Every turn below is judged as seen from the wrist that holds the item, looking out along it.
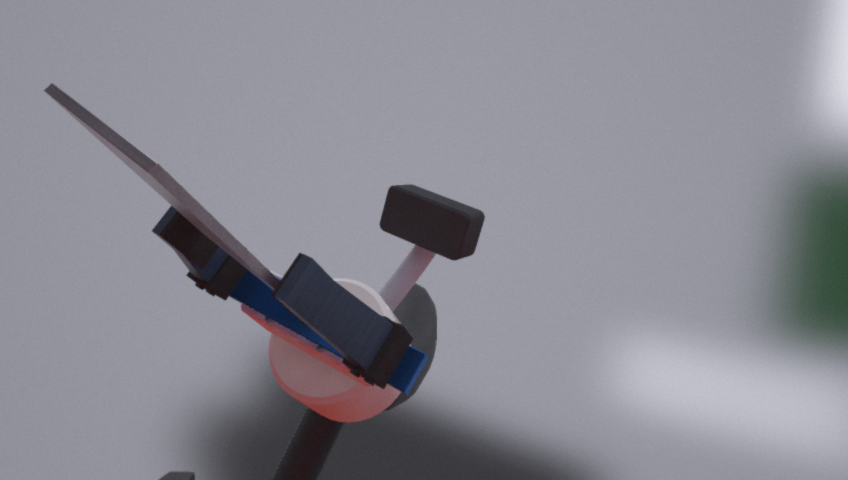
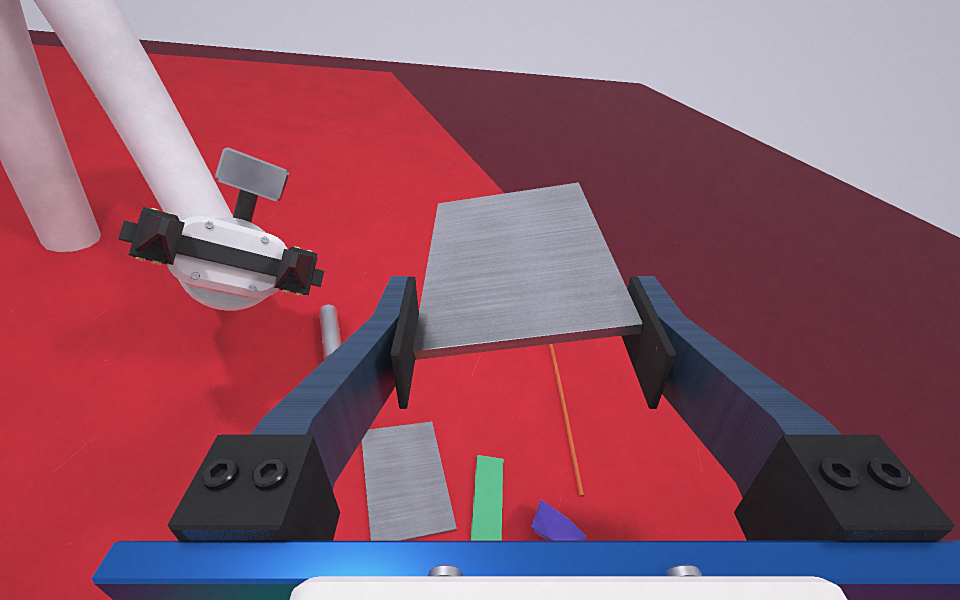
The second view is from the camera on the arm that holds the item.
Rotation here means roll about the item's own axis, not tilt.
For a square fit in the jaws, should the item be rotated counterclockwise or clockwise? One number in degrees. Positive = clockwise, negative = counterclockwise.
9
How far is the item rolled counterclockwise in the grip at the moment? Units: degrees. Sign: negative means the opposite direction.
9
